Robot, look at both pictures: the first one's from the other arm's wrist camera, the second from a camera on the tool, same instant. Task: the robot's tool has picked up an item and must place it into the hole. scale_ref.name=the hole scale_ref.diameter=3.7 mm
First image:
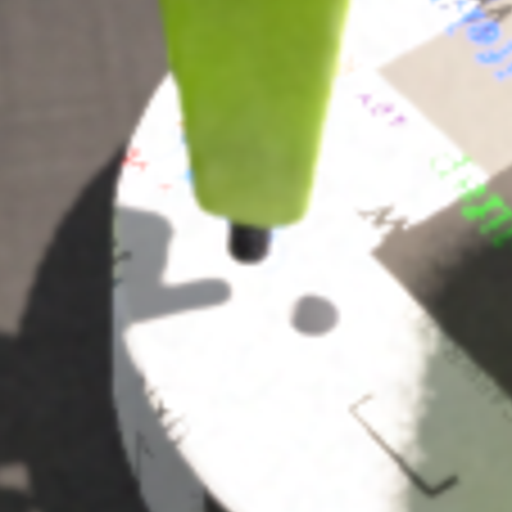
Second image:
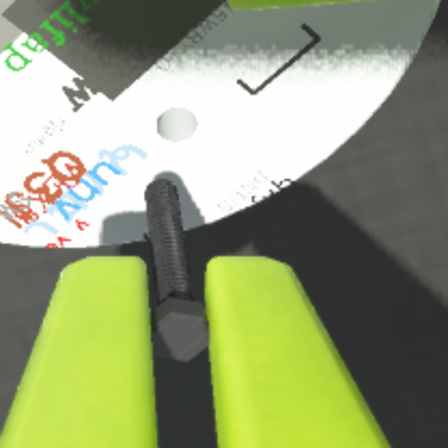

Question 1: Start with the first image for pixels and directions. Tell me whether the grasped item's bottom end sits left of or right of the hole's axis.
Left
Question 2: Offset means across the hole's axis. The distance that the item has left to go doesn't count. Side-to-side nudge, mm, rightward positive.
4.3 mm
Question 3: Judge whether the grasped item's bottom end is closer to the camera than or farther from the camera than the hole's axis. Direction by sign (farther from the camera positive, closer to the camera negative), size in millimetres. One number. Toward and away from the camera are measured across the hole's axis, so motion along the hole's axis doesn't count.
+1.8
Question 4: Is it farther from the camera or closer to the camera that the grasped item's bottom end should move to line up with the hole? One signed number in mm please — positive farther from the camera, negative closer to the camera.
-1.8
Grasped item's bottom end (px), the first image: (248, 250)
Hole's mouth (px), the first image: (312, 315)
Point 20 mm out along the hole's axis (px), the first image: (335, 109)
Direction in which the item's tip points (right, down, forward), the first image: [0.06, 0.61, 0.79]
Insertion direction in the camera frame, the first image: [0.06, 0.62, 0.78]
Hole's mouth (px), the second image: (176, 124)
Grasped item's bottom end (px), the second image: (160, 191)
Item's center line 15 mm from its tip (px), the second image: (174, 301)
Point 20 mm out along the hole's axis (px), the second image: (193, 268)
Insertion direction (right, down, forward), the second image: [-0.02, -0.59, 0.81]
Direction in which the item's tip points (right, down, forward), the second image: [-0.03, -0.58, 0.82]
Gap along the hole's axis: 3.8 mm
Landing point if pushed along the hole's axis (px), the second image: (158, 166)
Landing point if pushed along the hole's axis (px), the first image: (245, 285)
